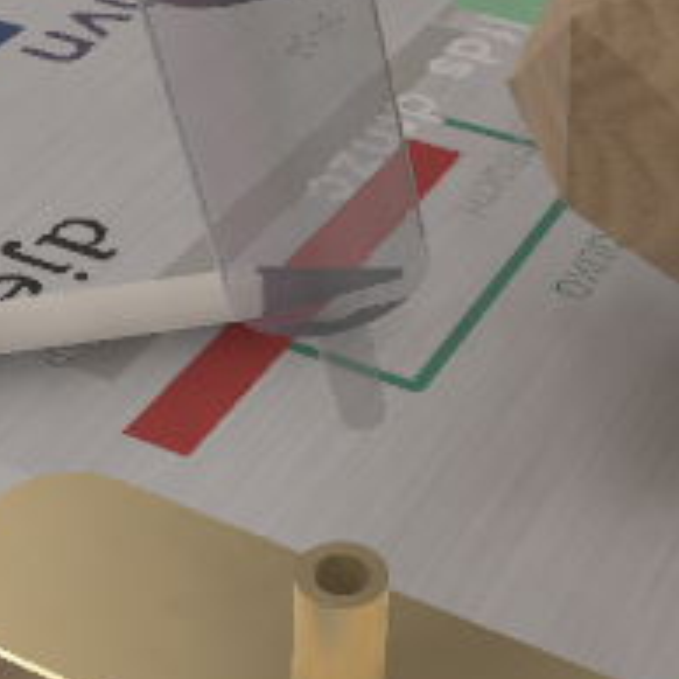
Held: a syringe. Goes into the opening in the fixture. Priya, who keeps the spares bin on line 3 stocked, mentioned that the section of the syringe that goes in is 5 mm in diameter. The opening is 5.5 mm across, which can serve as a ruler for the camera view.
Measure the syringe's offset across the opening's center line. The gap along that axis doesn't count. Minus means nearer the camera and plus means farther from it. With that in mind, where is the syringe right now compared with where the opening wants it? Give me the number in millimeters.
-1.3 mm

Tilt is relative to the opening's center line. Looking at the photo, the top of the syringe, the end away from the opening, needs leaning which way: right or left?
right

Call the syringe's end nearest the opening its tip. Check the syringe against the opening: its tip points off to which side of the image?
Right

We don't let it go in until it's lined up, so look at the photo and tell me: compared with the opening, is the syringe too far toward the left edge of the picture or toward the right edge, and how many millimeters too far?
Toward the right edge, 1.5 mm

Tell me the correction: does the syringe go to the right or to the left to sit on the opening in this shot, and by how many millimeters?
To the left, 1.5 millimeters
